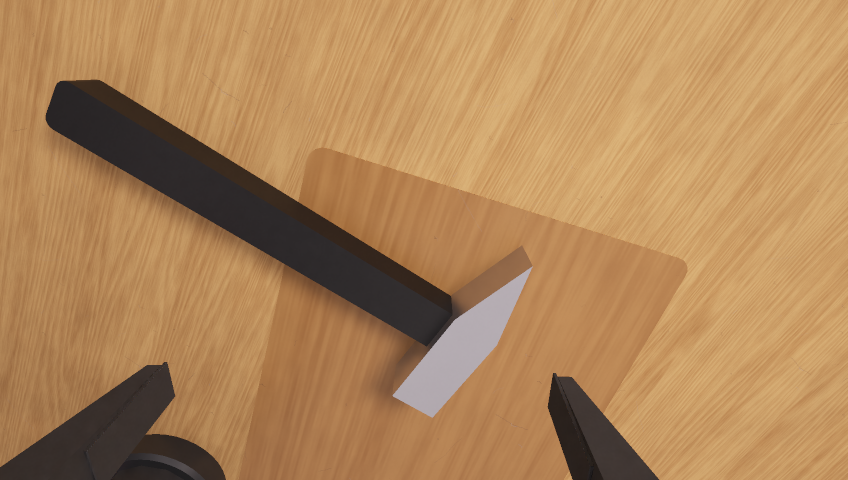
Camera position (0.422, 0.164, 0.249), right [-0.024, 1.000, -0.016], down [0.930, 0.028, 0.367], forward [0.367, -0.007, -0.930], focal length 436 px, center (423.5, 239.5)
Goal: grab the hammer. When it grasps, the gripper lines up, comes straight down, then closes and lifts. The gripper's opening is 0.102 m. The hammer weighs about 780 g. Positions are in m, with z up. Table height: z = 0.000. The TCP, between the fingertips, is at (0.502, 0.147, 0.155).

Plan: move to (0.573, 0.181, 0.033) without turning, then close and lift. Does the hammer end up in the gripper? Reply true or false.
false
